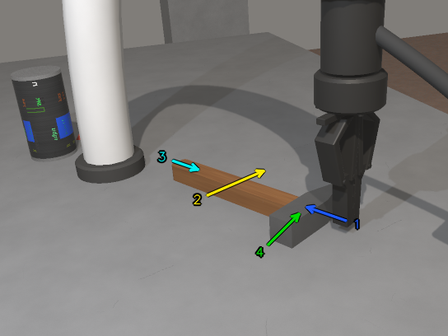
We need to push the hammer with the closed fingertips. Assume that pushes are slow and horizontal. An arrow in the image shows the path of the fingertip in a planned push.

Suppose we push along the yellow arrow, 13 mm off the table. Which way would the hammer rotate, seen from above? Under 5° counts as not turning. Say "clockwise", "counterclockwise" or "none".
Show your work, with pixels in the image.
The push goes from (207, 195) to (263, 170).
In the image, it goes mostly right.
The center of mass is at (298, 211).
The push's line passes above the center of mass.
Pushing right, above the center of mass, turns it clockwise.
Answer: clockwise
